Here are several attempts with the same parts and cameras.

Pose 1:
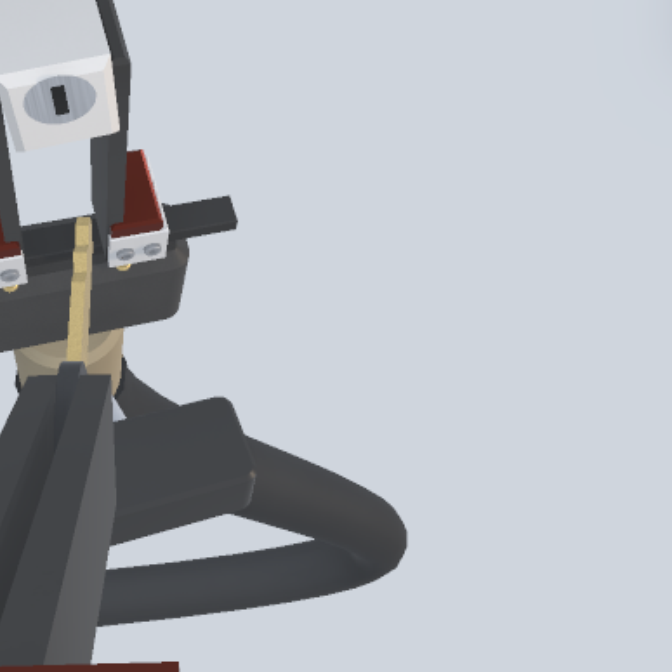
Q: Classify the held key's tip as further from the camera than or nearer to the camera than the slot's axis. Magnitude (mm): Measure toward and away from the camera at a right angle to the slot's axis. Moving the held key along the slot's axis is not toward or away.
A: Nearer, 3.7 mm

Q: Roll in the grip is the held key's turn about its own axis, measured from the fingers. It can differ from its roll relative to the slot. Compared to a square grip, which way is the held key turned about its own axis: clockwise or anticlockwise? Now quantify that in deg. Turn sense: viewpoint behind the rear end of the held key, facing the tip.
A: 0.0°

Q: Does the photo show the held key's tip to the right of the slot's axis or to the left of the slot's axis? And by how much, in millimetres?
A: Left, 0.8 mm

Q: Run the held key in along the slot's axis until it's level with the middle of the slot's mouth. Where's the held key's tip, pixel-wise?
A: [53, 88]

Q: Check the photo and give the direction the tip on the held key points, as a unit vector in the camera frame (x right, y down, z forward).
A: [-0.03, -0.88, 0.48]

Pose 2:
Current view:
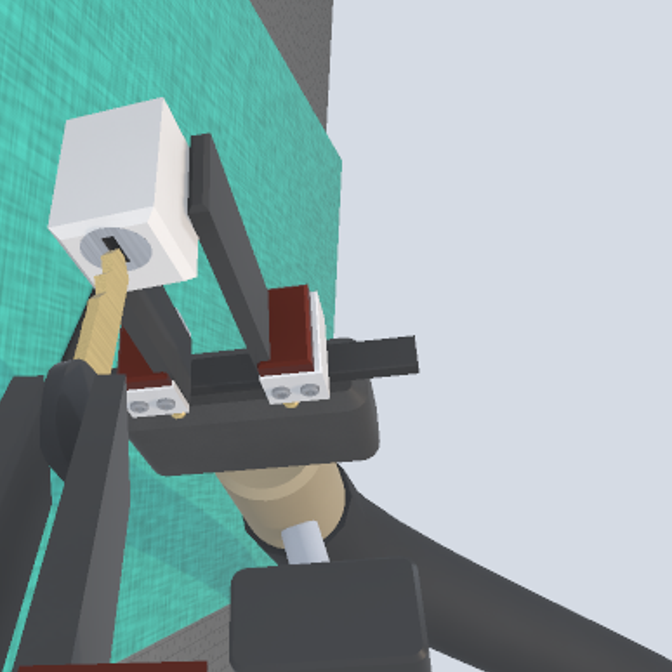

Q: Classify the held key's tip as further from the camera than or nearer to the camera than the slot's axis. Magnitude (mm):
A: Nearer, 7.8 mm

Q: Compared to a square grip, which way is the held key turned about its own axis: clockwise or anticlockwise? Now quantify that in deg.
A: Anticlockwise, 22.4°

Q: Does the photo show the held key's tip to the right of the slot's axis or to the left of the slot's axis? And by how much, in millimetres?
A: Right, 0.2 mm

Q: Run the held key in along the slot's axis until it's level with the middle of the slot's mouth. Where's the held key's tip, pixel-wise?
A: [119, 225]

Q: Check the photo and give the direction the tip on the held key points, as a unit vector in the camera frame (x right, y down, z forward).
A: [0.07, -0.73, 0.68]

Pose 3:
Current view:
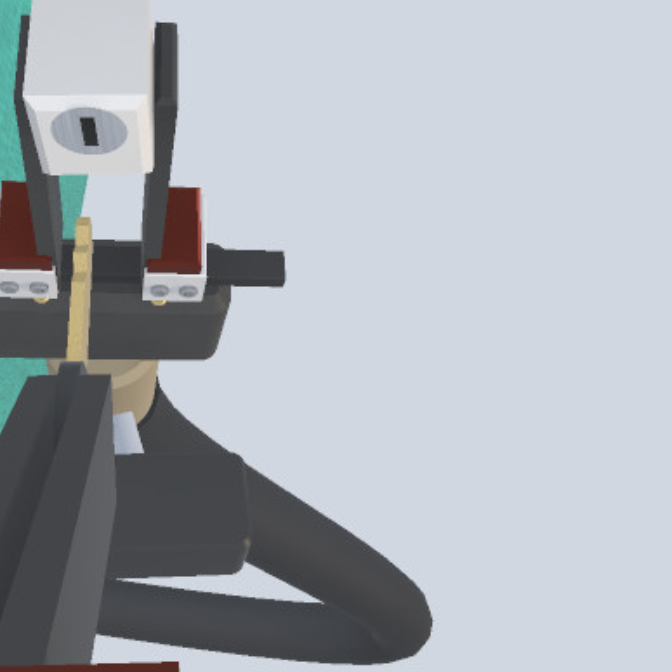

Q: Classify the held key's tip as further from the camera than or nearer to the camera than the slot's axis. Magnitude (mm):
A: 0.0 mm

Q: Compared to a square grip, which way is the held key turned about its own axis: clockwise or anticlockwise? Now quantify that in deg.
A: 0.0°

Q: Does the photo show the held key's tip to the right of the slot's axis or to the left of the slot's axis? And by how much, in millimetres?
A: 0.0 mm

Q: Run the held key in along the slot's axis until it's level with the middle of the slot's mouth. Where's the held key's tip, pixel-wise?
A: [89, 131]

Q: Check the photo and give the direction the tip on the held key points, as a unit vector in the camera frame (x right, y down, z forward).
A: [-0.03, -0.88, 0.48]
